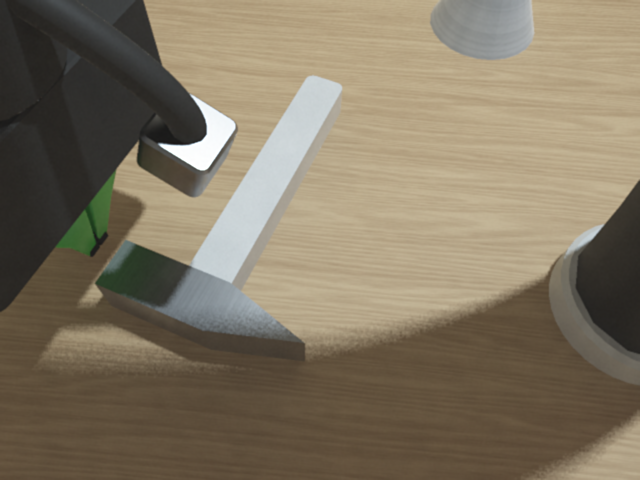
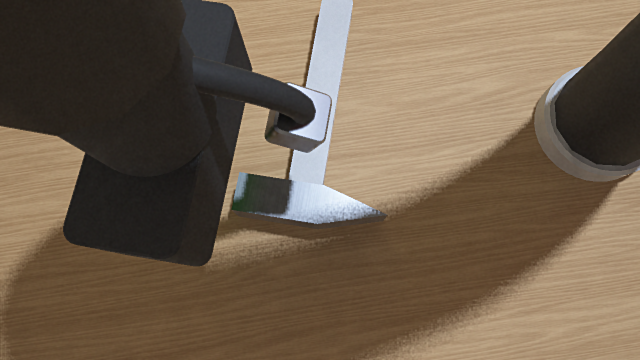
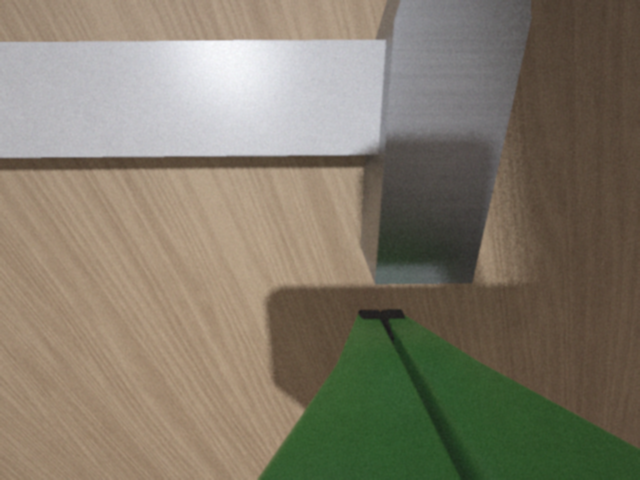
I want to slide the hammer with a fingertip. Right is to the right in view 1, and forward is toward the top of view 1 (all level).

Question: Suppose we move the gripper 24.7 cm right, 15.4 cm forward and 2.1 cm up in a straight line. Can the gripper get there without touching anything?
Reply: Yes
